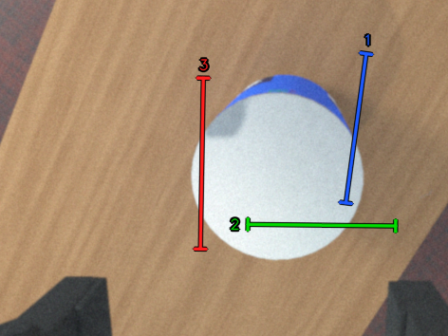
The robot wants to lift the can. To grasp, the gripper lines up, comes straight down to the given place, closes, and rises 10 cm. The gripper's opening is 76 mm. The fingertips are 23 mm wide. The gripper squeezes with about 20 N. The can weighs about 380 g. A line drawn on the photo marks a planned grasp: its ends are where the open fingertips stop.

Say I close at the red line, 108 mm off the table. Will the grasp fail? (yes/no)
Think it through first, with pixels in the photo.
Open fingertips: (200, 248) and (203, 78)
Way in: clear.
The fingers overlap it by 2 mm from their tips.
They meet a corner or a slope.
That's too steep for friction to hold.
Answer: yes
